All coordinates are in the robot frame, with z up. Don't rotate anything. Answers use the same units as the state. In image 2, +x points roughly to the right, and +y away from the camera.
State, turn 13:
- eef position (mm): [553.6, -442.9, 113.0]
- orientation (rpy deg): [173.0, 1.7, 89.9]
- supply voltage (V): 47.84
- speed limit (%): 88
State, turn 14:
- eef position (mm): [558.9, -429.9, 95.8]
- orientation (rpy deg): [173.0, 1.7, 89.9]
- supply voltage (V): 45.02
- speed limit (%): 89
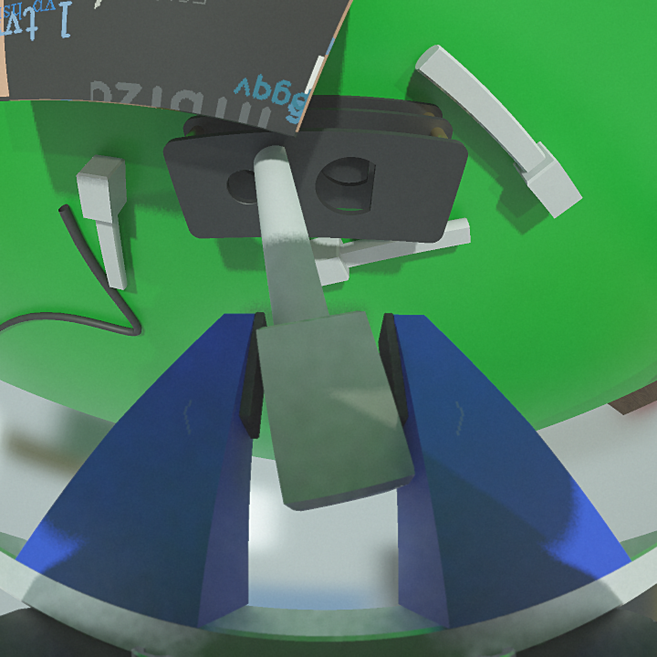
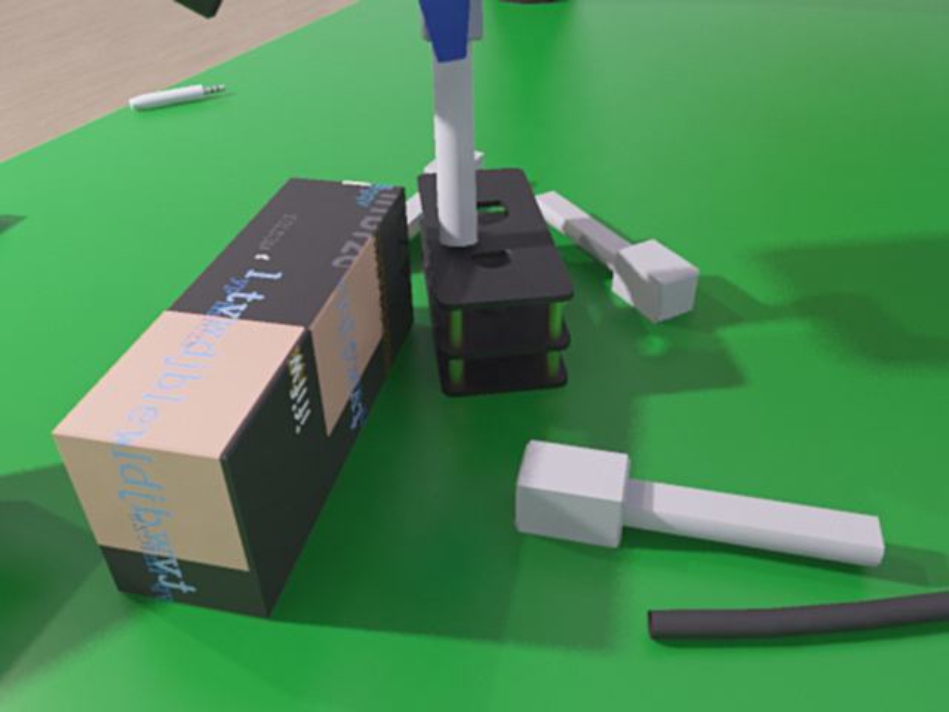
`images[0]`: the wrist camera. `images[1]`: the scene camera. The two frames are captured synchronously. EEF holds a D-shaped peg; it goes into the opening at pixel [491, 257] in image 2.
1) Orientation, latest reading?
[173.0, 1.7, 89.9]

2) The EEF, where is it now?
[558.9, -429.9, 95.8]

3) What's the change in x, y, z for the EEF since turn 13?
[5.3, 13.0, -17.2]

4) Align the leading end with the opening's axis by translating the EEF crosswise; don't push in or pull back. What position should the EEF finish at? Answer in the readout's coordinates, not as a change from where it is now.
[568.6, -440.0, 95.8]
